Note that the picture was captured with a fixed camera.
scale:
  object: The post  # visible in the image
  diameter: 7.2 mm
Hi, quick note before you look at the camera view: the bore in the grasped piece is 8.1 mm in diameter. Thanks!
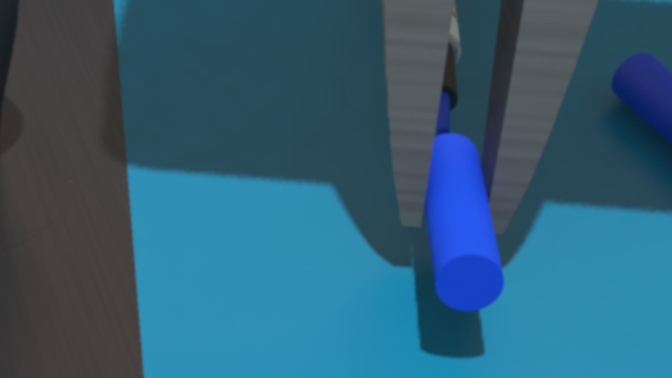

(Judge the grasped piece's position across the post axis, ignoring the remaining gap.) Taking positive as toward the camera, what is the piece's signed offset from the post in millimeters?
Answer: +2.1 mm
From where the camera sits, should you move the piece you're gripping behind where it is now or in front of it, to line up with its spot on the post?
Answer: Behind
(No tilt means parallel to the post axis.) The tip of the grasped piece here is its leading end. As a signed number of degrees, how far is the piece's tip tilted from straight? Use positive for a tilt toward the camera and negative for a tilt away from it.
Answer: -6°
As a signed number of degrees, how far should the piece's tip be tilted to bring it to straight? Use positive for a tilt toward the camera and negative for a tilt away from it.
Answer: +6°
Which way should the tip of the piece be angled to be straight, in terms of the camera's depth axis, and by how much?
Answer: Toward the camera, 6°
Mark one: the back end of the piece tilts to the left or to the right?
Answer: right
